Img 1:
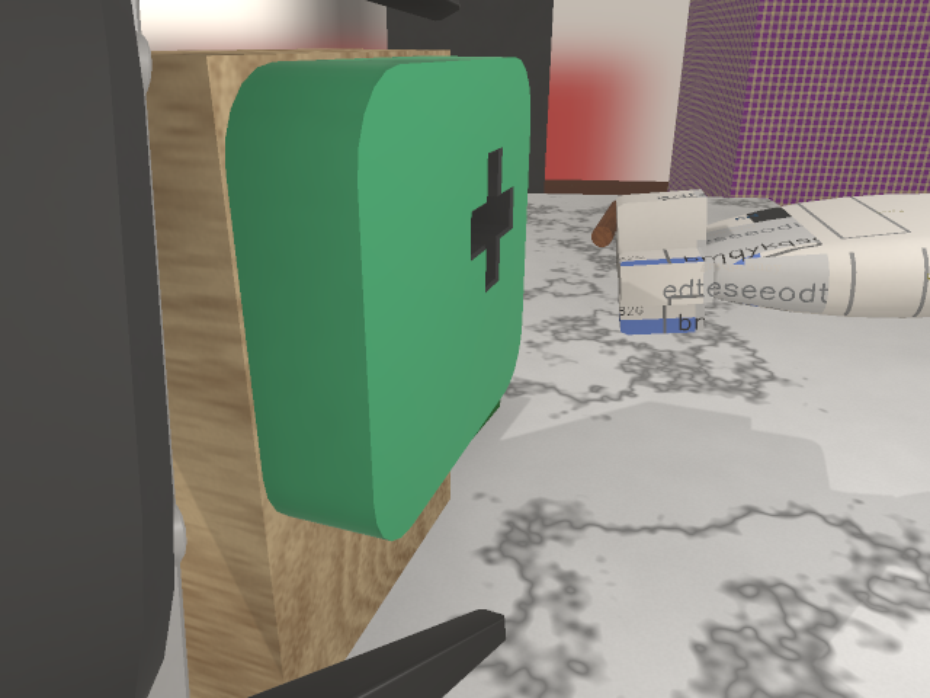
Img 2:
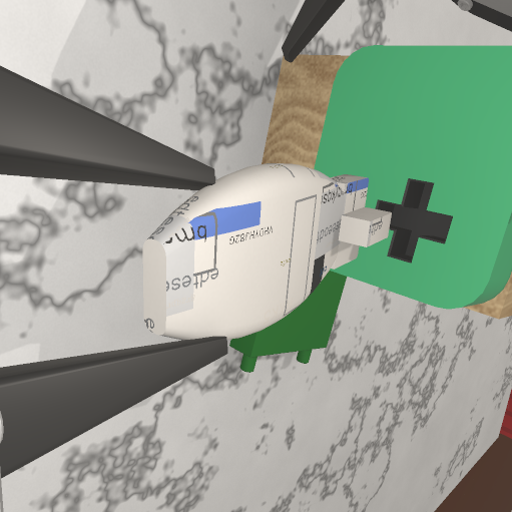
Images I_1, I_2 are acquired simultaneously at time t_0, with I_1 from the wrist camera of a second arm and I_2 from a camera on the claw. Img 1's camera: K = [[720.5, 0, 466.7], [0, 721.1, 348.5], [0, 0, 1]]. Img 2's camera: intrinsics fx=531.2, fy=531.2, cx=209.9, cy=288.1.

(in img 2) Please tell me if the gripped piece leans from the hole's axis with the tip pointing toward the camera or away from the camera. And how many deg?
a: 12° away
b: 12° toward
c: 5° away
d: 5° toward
c
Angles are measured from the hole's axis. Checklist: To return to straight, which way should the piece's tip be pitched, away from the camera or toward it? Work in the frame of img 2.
The tip should be pitched 5° toward the camera.
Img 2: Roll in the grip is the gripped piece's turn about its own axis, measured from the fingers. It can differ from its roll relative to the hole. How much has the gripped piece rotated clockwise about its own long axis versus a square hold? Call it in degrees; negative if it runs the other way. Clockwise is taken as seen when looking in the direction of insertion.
20
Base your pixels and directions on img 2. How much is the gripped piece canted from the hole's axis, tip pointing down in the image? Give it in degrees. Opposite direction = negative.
-12
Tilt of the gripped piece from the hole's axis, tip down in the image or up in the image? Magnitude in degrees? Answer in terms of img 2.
12° up
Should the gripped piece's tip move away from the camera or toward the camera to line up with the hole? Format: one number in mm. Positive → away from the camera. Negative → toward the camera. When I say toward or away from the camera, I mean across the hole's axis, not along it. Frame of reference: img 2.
-6.3
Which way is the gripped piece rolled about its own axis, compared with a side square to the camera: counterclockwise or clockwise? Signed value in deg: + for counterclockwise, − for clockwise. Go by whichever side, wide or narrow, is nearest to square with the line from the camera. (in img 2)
-30
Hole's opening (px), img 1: (493, 220)
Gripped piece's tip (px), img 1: (618, 266)
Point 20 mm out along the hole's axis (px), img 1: (605, 230)
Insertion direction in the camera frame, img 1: [-0.94, -0.14, 0.31]
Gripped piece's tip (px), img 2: (352, 216)
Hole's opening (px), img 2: (409, 220)
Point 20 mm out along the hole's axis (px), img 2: (377, 218)
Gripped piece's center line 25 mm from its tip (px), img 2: (306, 233)
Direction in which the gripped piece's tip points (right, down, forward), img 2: [0.66, -0.27, 0.71]
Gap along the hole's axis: 22.6 mm
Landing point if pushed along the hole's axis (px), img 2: (390, 219)
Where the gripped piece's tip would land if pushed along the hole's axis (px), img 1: (494, 253)
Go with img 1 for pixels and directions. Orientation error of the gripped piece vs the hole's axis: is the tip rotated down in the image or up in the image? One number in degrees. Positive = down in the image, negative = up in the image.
9
